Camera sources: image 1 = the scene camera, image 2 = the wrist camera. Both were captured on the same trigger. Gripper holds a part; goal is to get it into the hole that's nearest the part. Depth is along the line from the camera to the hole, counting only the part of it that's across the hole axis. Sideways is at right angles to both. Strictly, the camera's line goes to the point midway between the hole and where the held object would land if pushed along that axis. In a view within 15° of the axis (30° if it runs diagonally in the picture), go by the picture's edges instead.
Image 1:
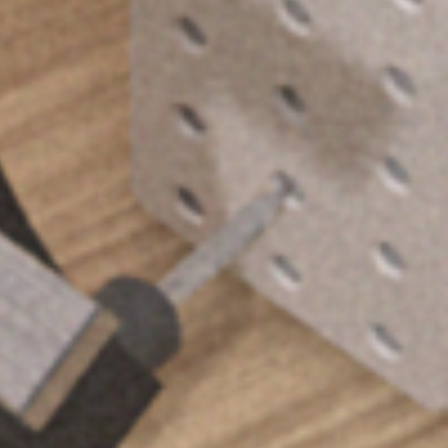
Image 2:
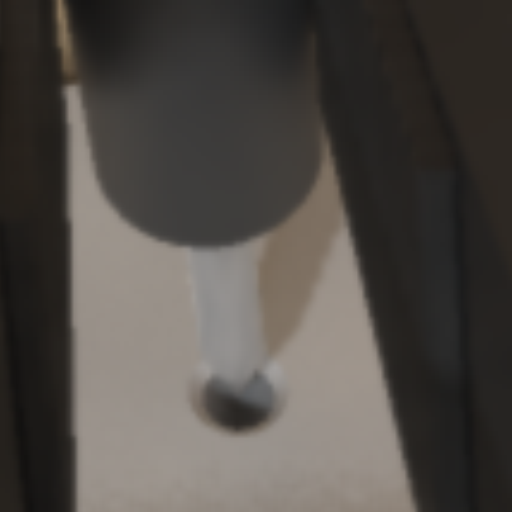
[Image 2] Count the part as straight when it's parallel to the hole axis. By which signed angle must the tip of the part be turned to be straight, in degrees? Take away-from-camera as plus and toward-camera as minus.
-3°
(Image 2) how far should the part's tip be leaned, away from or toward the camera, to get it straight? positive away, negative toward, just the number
-3°
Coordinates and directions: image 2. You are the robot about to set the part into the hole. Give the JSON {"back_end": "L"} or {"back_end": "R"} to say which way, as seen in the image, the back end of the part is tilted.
{"back_end": "L"}
